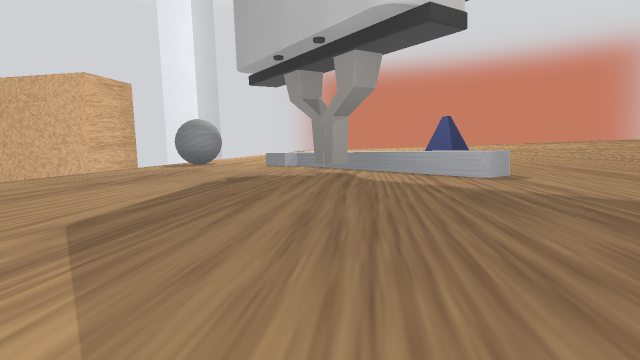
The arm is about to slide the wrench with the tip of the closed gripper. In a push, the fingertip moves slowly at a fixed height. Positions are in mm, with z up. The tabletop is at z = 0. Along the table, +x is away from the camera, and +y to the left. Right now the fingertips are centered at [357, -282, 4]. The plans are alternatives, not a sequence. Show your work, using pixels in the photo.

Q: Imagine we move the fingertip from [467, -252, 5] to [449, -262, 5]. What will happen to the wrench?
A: Center of mass: [345, 159]
Path: [288, 157] to [300, 157]
The line of the push goes through the center of mass.
That leaves almost no lever to turn it.
Answer: It slides along with almost no turn.

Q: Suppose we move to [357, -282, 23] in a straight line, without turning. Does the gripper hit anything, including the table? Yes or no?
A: Path of the gripper's tip: [330, 163] to [329, 125]
Height above the table: 4 mm to 23 mm
Nothing is in the way.
Answer: No

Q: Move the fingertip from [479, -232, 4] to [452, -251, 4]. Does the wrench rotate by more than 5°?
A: Center of mass: [345, 159]
Path: [264, 158] to [285, 159]
Looking along the push, its line passes 1 mm right of the center of mass.
That leaves almost no lever to turn it.
Answer: No.

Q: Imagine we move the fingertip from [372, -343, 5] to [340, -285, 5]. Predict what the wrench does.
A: Center of mass: [345, 159]
Path: [448, 156] to [339, 163]
Looking along the push, its line passes 47 mm left of the center of mass.
Pushing on the left turns it clockwise.
Answer: It slides, and turns clockwise by about 25° (seen from above).

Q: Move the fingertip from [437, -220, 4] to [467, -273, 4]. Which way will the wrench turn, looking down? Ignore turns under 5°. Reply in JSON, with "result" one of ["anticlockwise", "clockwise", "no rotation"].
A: Center of mass: [345, 159]
Path: [237, 161] to [314, 157]
Looking along the push, its line passes 70 mm left of the center of mass.
Pushing on the left turns it clockwise.
Answer: {"result": "clockwise"}

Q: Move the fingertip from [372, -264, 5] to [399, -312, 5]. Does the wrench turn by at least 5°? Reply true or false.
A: Center of mass: [345, 159]
Path: [296, 162] to [379, 157]
Looking along the push, its line passes 9 mm right of the center of mass.
Pushing on the right turns it counterclockwise.
Answer: true
